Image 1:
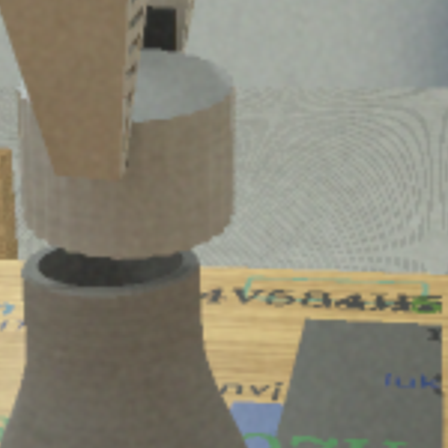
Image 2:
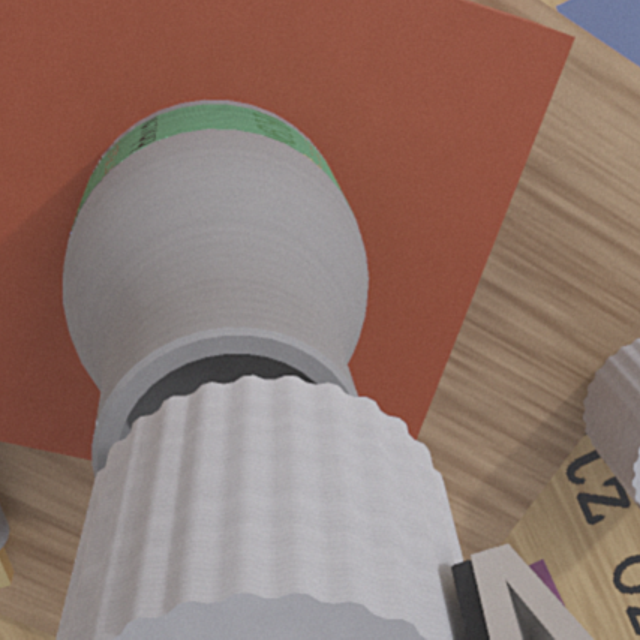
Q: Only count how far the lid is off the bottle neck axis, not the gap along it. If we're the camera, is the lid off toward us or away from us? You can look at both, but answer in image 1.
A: away from us
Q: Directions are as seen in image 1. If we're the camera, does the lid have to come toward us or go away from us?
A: toward us
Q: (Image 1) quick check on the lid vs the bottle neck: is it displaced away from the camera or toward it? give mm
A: away from the camera, 1.7 mm
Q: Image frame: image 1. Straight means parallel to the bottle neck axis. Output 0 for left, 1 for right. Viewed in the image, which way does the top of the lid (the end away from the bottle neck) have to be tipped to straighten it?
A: 0
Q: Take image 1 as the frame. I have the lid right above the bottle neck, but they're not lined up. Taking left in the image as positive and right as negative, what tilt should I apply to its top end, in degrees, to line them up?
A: 2°
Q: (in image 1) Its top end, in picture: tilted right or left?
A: right
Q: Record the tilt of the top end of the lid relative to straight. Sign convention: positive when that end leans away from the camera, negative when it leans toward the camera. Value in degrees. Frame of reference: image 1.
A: -8°
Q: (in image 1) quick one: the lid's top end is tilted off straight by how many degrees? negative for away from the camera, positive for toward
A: +8°
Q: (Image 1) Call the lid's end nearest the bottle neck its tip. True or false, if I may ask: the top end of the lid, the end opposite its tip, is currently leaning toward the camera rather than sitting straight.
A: True
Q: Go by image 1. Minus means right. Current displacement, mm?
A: -4.2 mm
